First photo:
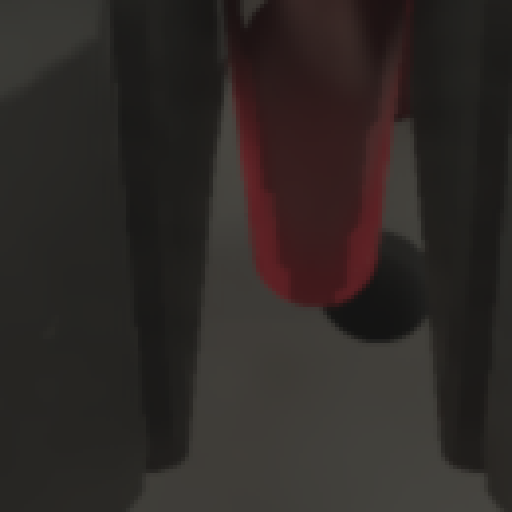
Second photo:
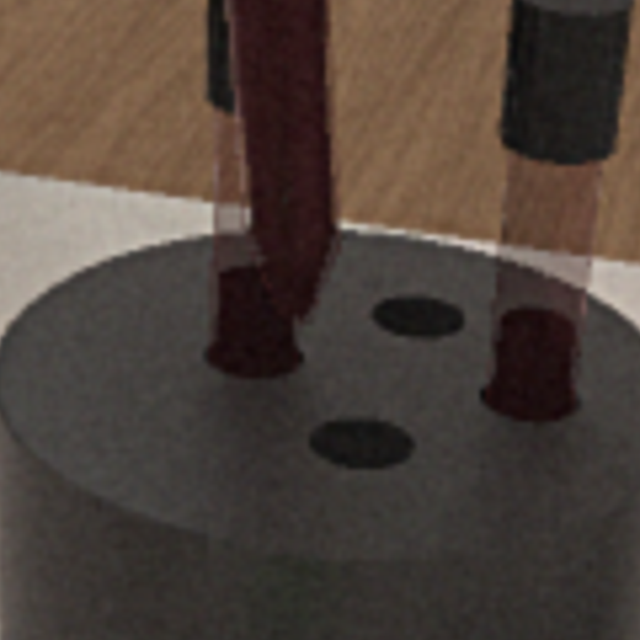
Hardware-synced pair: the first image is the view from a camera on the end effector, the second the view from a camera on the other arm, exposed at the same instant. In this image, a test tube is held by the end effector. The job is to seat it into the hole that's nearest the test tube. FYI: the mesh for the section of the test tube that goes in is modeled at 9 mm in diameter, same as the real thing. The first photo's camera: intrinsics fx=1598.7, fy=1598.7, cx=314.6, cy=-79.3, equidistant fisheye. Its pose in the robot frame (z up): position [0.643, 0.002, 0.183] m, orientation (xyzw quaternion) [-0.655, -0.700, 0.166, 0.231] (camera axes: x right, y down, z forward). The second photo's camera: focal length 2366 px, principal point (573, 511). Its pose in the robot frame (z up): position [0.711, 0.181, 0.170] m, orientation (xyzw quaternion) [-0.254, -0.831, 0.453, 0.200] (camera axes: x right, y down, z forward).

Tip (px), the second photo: (299, 321)
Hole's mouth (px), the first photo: (376, 285)
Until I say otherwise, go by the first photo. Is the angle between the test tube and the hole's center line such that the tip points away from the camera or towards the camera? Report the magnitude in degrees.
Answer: Away, 5.0°
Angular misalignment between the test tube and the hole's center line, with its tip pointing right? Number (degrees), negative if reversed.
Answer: 4.6
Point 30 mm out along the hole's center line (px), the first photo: (439, 135)
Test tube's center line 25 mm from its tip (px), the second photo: (282, 63)
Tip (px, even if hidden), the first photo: (315, 279)
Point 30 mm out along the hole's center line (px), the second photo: (381, 150)
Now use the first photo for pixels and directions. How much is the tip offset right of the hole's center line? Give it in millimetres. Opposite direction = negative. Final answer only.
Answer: -4.7
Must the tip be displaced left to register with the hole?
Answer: No
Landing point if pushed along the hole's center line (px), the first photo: (300, 323)
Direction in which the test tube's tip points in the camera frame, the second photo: [0.01, 0.88, 0.47]
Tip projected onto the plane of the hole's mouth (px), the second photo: (294, 423)
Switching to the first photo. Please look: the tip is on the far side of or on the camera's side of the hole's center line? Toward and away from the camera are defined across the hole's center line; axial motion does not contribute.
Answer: Camera's side
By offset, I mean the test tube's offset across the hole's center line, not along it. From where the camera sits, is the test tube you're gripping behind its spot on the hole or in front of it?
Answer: In front
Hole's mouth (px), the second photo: (362, 443)
